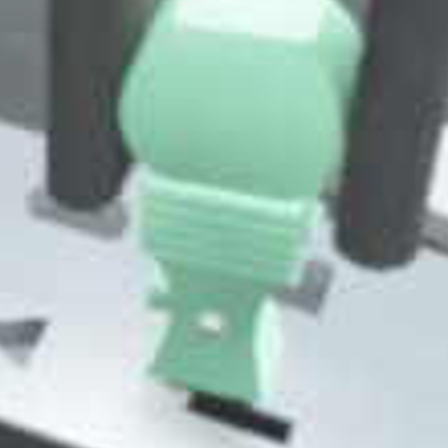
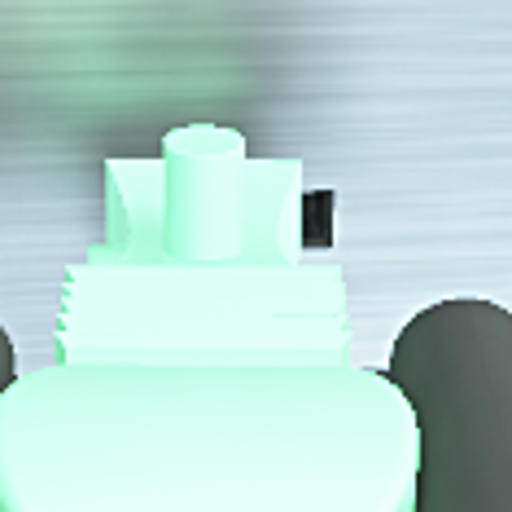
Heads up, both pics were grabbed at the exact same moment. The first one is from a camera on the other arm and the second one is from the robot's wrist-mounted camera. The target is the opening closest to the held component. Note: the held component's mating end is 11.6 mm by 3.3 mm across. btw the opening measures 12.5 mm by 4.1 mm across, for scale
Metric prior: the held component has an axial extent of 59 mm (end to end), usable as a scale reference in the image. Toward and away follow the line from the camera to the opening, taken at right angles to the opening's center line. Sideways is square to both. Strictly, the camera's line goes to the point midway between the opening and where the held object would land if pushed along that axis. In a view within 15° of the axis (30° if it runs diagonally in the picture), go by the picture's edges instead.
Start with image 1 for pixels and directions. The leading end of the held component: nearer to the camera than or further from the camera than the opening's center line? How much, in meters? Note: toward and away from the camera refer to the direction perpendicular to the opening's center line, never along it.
further, 0.0022 m
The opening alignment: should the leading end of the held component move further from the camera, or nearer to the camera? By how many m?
nearer, 0.0022 m
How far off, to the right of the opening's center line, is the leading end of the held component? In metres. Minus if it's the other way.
-0.0045
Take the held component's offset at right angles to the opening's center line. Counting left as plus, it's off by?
4.5 mm
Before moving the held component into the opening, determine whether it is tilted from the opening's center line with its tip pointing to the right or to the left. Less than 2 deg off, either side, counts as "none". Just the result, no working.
right
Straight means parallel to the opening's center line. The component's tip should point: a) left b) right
a
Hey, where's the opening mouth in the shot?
(239, 416)
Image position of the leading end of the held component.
(211, 387)
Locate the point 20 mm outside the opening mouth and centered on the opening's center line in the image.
(276, 305)
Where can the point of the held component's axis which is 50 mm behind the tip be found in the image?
(243, 75)
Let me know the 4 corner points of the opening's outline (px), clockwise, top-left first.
(196, 389), (290, 422), (284, 443), (189, 409)
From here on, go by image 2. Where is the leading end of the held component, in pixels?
(204, 205)
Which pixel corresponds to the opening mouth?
(254, 222)
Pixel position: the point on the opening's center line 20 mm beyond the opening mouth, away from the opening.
(297, 322)
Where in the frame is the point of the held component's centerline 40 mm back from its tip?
(203, 463)
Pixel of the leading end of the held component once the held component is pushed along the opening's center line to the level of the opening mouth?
(202, 200)
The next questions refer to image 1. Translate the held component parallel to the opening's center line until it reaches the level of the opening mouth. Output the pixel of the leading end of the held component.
(209, 393)
